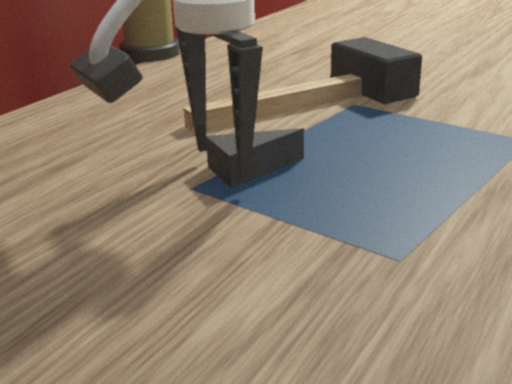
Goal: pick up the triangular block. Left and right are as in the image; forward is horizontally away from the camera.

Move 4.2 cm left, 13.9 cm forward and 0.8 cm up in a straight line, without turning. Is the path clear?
No
